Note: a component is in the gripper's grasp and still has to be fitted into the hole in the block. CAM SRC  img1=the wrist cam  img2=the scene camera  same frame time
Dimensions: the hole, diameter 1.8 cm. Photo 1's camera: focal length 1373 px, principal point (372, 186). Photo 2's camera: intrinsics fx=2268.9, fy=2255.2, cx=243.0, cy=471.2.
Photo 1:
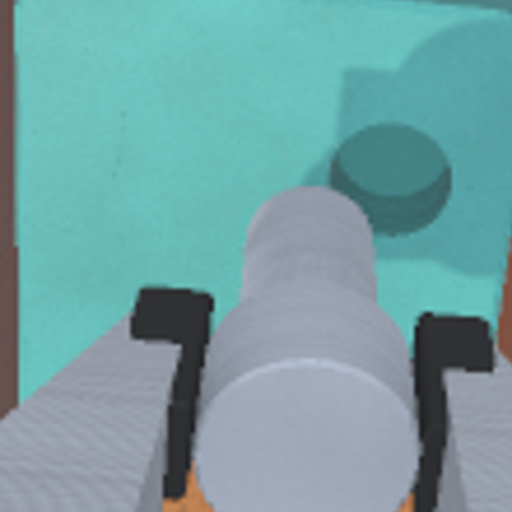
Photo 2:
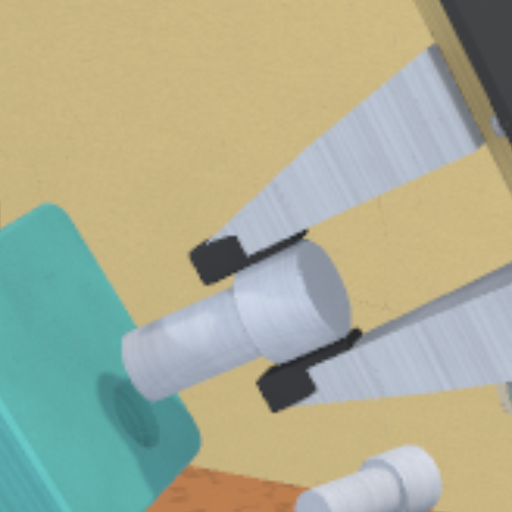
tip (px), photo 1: (309, 243)
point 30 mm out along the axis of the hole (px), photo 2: (236, 362)
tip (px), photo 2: (142, 366)

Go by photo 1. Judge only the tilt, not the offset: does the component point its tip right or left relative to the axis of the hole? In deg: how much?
left, 4°

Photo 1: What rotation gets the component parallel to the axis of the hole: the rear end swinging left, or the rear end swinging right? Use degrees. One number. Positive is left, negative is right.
4
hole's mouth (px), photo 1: (390, 180)

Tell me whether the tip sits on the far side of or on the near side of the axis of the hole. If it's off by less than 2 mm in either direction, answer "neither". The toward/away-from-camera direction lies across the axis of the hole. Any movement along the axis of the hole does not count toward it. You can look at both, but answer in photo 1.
far side

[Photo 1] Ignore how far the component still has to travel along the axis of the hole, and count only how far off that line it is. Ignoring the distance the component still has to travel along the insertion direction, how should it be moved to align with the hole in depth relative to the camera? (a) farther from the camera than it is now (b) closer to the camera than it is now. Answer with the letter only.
b
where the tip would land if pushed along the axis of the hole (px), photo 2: (105, 386)

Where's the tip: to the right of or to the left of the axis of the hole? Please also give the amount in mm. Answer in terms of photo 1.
left, 10.2 mm

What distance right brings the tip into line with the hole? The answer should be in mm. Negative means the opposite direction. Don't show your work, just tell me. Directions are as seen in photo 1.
10.2
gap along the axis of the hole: 11.2 mm
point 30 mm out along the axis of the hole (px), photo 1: (383, 277)
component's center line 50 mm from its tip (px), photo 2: (323, 288)
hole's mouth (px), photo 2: (136, 415)
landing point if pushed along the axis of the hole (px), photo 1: (316, 209)
